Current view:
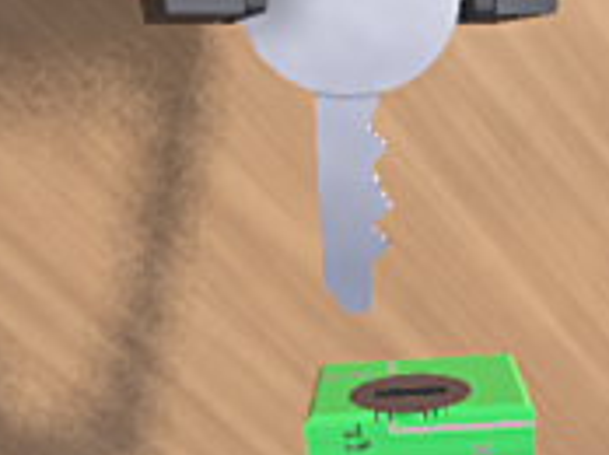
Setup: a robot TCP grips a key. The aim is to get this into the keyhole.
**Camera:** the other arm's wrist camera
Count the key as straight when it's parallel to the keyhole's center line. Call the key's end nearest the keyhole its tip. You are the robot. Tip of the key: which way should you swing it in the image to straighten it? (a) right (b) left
a
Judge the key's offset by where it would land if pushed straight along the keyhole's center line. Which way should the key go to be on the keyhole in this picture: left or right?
right
